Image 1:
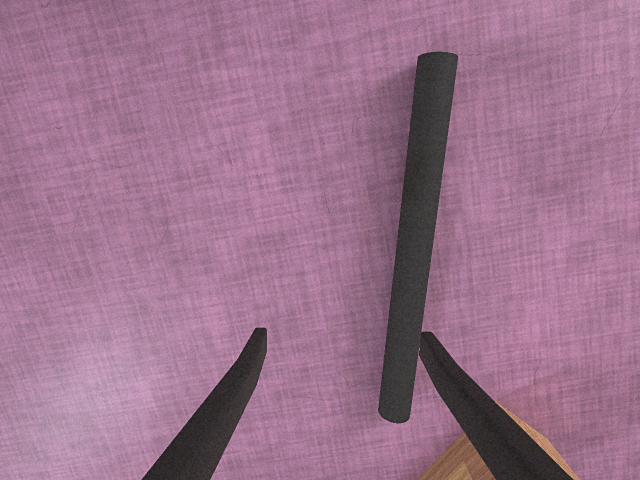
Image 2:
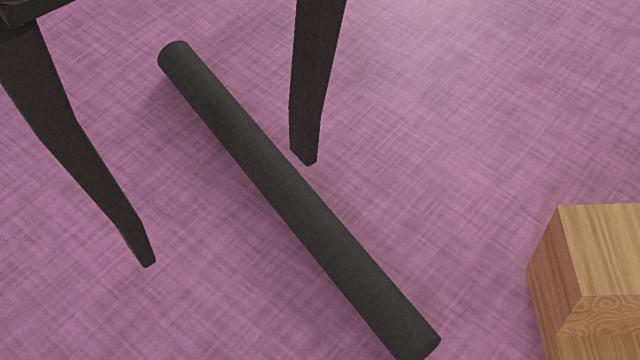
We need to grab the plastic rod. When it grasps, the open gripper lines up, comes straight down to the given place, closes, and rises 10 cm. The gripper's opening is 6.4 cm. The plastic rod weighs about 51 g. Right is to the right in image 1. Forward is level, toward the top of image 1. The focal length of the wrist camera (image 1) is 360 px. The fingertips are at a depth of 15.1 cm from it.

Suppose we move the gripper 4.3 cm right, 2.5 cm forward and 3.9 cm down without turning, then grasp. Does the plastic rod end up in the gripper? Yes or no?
No

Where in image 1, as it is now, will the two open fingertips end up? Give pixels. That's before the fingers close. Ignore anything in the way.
(362, 259) and (488, 262)
